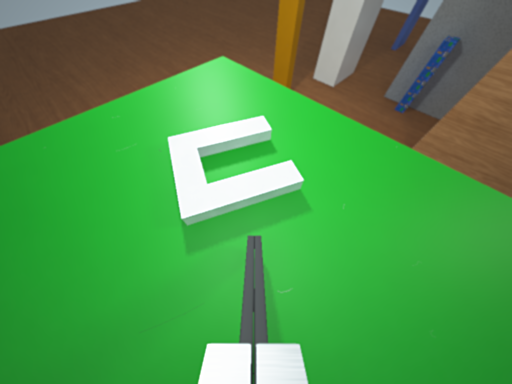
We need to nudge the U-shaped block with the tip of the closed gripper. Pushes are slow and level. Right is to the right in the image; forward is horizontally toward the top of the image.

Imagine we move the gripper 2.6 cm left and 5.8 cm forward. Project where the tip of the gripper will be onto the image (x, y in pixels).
(228, 186)

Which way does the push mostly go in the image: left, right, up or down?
up

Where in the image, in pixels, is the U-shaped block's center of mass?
(223, 164)

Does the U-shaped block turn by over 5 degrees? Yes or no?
No

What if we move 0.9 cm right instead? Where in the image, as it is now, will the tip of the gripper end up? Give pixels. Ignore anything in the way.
(265, 244)

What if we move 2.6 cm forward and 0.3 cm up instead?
(254, 214)
